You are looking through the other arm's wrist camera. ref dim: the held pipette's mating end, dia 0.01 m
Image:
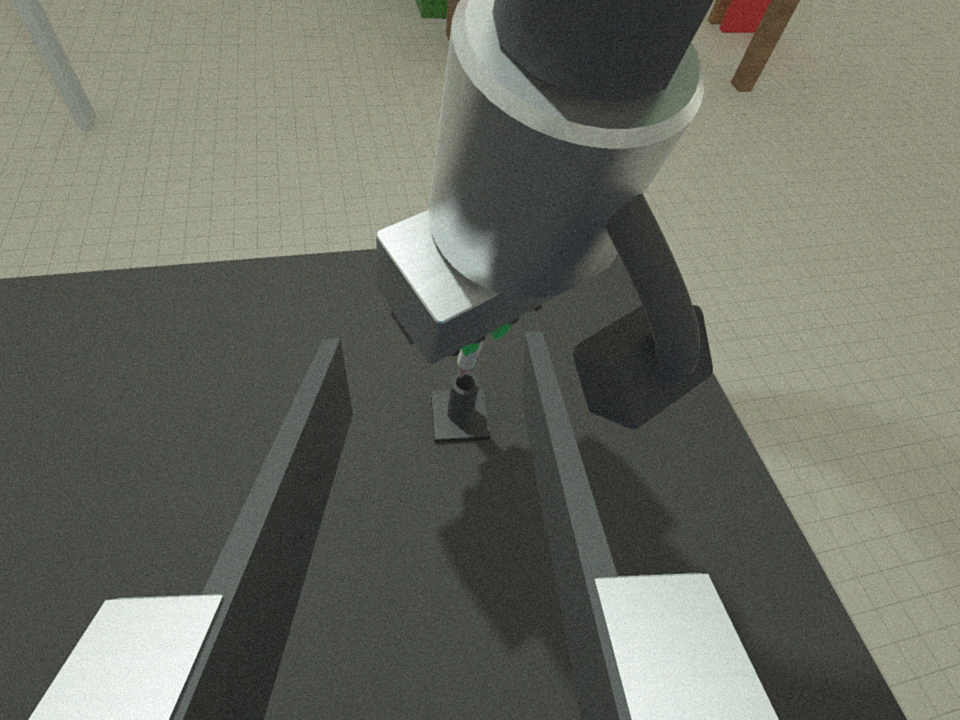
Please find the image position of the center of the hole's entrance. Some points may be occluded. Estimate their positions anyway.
[465, 382]
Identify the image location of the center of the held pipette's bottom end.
[460, 376]
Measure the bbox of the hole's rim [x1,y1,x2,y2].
[455, 374, 475, 390]
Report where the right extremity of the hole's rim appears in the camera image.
[475, 384]
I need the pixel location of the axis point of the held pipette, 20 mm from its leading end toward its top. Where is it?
[465, 364]
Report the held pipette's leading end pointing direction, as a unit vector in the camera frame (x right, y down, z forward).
[-0.17, 0.41, 0.90]
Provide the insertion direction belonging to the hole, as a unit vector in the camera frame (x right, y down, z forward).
[-0.11, 0.57, 0.81]
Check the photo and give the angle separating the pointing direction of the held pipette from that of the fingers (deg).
0
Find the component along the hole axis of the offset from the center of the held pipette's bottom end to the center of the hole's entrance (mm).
2.9
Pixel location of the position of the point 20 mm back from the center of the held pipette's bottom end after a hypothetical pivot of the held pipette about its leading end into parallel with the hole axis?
[463, 358]
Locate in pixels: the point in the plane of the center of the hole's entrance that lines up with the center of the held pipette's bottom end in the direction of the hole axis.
[460, 378]
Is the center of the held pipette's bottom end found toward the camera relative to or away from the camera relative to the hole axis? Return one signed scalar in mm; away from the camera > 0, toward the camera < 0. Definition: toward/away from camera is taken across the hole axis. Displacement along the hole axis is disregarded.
+2.2
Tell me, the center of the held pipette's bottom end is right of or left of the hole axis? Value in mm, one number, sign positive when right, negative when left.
-3.6
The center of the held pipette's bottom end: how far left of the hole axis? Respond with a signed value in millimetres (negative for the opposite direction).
+3.6
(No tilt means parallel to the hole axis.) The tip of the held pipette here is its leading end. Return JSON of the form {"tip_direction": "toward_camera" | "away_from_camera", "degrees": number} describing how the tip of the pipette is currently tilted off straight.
{"tip_direction": "away_from_camera", "degrees": 10}
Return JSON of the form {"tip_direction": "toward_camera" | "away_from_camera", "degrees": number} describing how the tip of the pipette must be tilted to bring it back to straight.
{"tip_direction": "toward_camera", "degrees": 10}
